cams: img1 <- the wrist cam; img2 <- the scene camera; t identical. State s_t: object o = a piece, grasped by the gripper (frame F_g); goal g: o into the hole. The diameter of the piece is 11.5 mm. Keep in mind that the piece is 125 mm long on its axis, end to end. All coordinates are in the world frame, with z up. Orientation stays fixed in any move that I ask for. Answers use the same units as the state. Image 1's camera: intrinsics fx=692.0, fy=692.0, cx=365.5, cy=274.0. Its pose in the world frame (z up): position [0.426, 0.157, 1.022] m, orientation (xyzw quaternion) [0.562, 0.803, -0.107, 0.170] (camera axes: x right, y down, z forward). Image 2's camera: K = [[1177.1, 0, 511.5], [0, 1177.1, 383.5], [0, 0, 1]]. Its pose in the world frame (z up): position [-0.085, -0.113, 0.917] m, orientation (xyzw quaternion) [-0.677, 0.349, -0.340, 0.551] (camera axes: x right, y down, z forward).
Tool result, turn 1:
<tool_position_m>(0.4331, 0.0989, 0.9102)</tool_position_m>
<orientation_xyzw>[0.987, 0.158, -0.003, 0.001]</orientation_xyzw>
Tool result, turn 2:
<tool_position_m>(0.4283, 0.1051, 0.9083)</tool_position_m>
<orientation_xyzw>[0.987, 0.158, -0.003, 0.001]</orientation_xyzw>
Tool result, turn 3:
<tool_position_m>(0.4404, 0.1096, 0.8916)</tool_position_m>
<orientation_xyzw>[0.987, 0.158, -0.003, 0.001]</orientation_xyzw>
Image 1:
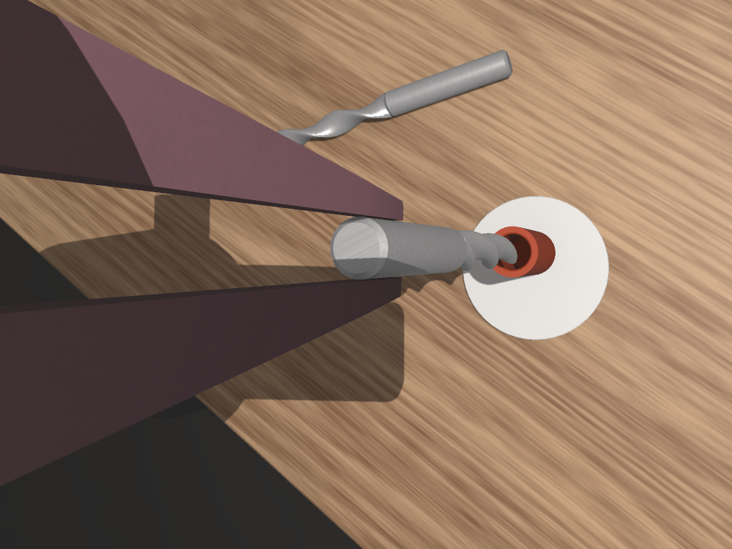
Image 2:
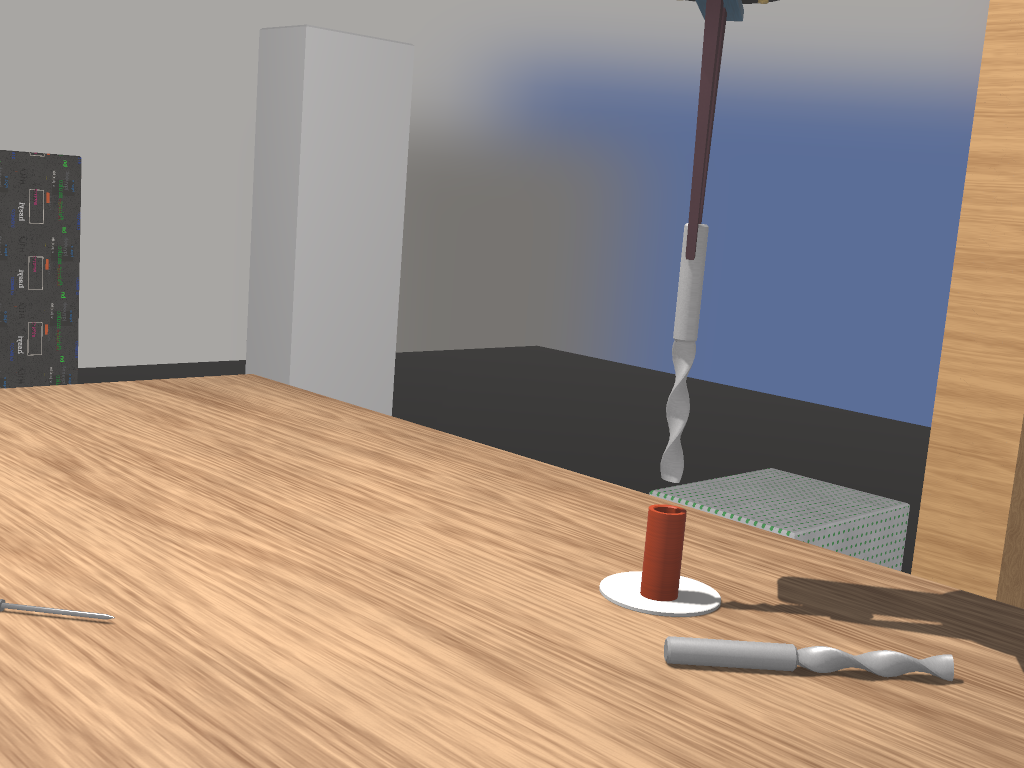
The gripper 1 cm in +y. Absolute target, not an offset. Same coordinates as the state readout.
(0.4404, 0.1196, 0.8916)
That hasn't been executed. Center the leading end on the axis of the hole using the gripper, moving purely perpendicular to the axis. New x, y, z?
(0.4404, 0.1096, 0.8916)
